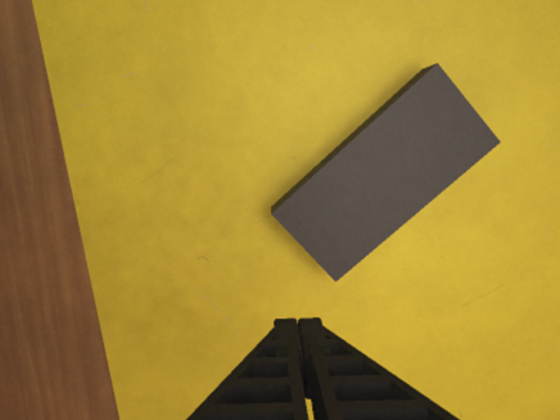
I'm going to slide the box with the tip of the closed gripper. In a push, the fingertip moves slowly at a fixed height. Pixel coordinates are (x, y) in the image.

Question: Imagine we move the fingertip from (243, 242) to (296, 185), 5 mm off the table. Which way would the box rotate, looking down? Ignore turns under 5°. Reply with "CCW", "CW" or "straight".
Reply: CW
